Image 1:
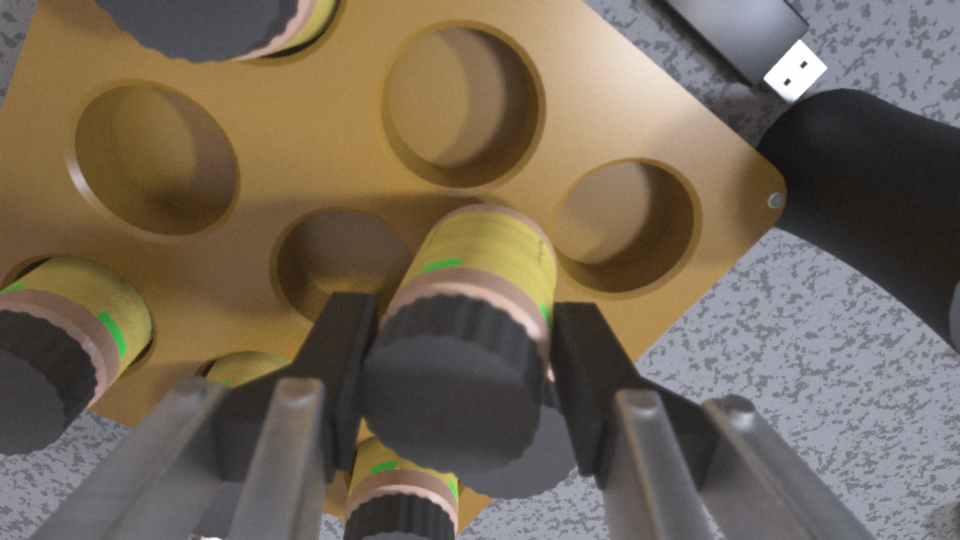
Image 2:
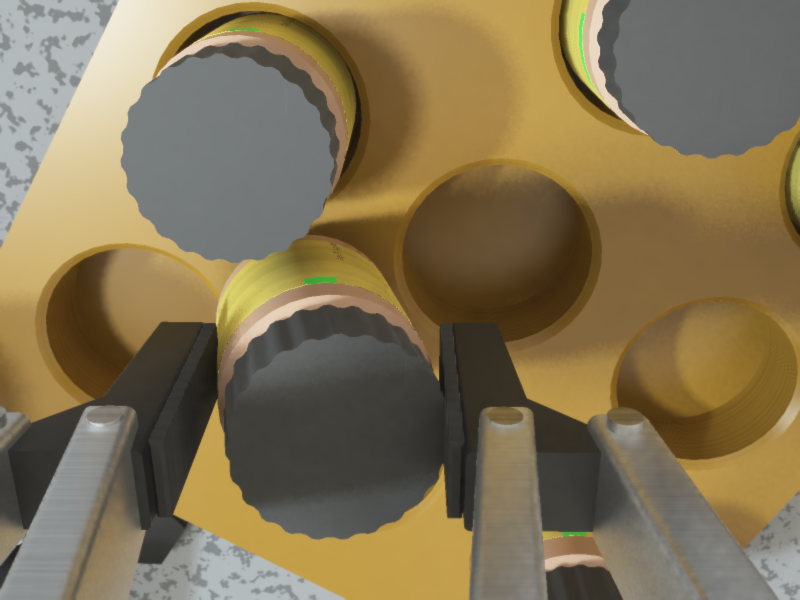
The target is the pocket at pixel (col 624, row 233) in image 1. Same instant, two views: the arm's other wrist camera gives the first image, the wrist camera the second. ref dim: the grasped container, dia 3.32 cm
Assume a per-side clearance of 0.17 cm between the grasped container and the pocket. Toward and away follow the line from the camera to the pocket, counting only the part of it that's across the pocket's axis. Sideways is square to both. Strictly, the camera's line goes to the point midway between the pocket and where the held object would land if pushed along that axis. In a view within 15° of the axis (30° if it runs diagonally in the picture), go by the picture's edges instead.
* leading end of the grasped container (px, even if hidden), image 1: (489, 262)
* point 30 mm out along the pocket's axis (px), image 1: (666, 290)
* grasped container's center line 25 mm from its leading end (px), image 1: (471, 320)
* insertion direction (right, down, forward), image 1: [-0.03, -0.44, 0.90]
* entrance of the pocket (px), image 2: (135, 337)
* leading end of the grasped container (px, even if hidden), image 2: (305, 316)
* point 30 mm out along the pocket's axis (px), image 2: (87, 413)
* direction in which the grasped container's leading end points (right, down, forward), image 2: [-0.19, -0.32, 0.93]
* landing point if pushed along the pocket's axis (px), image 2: (308, 304)
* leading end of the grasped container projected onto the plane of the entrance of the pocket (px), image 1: (488, 252)
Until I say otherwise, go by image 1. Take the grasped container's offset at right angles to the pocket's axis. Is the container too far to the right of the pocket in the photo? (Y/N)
N
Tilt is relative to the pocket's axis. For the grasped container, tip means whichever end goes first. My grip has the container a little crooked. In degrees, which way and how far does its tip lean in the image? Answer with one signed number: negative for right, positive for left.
-12°
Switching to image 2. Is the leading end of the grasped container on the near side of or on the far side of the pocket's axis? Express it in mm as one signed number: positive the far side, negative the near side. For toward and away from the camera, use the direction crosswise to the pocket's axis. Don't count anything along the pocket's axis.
-21.7
